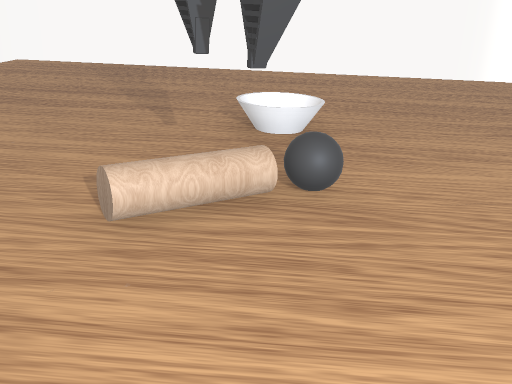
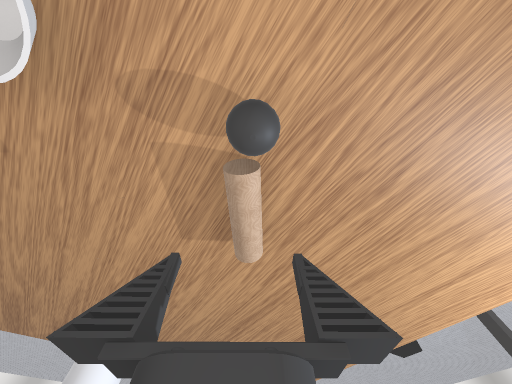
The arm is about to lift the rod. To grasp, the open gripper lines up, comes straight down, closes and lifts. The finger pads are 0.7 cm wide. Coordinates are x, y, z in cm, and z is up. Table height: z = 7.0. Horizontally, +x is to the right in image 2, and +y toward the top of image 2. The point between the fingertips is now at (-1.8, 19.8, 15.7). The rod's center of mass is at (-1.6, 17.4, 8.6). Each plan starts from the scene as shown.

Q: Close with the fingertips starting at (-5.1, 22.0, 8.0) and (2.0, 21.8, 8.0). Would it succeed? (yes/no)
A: yes

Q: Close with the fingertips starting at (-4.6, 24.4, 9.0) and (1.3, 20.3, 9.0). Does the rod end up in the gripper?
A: No

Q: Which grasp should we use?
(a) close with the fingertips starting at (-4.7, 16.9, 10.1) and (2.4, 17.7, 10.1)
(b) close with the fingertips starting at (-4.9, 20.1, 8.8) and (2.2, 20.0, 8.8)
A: (b)

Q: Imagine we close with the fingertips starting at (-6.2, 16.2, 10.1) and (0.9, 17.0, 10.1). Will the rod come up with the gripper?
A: No.

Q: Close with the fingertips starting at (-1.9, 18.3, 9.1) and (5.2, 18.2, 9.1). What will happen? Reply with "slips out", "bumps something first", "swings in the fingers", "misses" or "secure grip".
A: bumps something first

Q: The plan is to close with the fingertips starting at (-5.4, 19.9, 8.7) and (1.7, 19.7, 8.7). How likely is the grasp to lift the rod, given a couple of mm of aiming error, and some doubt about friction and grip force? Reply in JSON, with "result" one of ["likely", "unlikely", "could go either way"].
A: {"result": "likely"}

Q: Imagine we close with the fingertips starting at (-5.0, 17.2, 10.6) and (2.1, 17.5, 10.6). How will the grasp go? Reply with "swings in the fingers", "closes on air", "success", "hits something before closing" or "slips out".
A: closes on air

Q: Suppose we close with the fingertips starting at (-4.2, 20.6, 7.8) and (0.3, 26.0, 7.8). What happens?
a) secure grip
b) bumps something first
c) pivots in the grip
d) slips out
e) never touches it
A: b

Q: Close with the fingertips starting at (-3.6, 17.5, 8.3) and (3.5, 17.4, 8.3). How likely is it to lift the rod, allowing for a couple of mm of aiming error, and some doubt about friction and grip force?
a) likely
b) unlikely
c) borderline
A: a

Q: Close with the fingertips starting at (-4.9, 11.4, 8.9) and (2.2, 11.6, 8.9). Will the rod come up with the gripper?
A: No.
